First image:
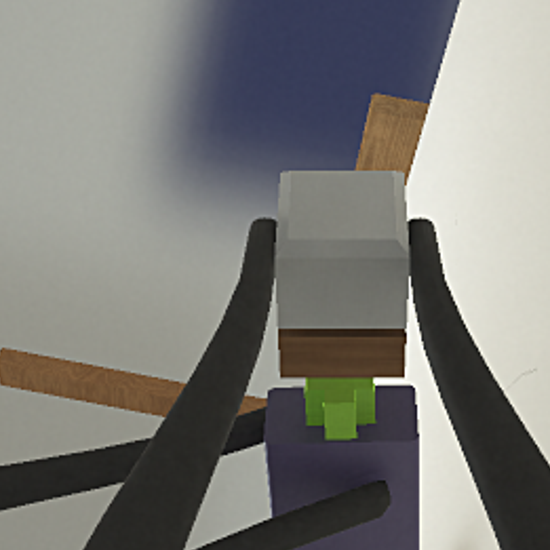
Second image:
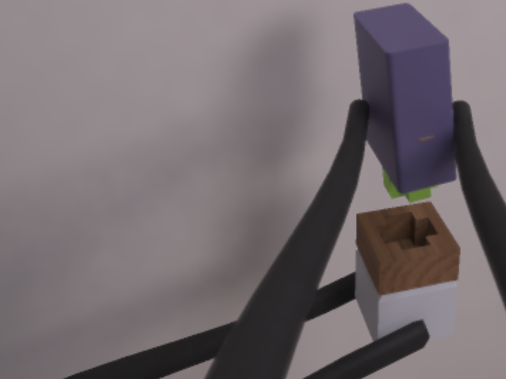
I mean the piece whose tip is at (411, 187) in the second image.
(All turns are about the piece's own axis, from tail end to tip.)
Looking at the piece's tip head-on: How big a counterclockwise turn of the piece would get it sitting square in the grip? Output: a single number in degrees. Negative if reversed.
19
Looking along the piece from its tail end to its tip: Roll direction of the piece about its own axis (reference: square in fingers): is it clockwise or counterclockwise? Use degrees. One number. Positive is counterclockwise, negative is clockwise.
19
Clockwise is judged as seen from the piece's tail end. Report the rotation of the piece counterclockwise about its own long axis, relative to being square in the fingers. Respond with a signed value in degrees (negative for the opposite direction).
19
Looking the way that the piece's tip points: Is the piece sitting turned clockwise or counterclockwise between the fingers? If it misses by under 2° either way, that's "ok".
counterclockwise
